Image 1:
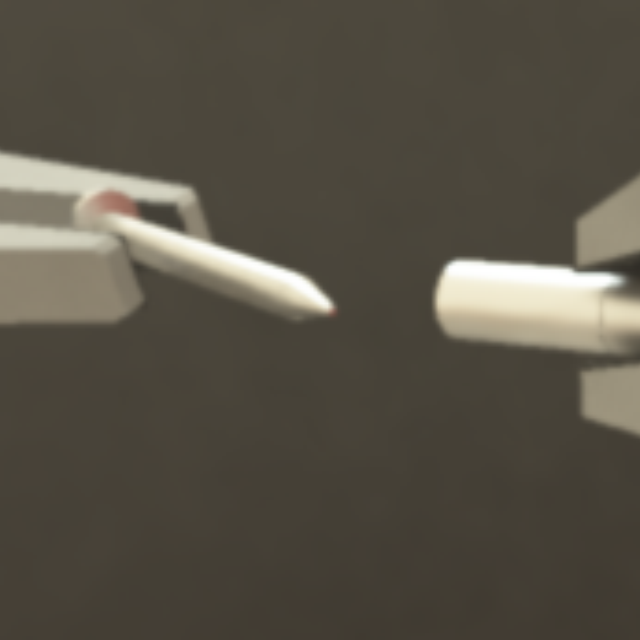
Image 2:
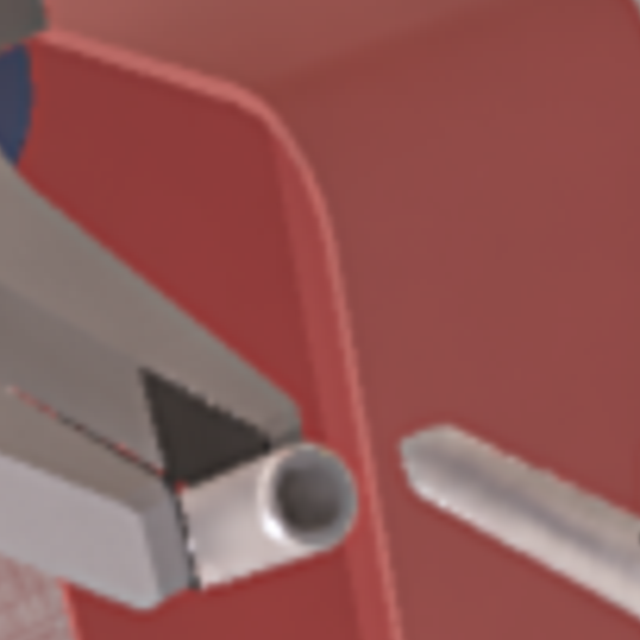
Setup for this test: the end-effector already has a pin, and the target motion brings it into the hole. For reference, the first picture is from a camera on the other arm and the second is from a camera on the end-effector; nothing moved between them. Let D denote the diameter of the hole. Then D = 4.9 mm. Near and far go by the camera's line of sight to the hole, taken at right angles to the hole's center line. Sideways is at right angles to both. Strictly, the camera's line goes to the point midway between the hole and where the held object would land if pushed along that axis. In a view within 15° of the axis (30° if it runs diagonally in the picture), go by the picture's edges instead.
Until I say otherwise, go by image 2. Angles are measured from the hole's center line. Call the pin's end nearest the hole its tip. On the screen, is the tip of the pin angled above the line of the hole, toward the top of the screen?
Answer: Yes
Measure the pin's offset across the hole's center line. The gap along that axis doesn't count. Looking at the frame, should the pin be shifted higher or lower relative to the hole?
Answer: Lower
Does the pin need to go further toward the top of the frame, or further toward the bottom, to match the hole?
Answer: Further toward the bottom
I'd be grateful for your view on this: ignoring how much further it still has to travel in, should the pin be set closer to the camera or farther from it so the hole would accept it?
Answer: closer
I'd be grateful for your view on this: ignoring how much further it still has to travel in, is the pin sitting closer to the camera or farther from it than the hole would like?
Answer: farther
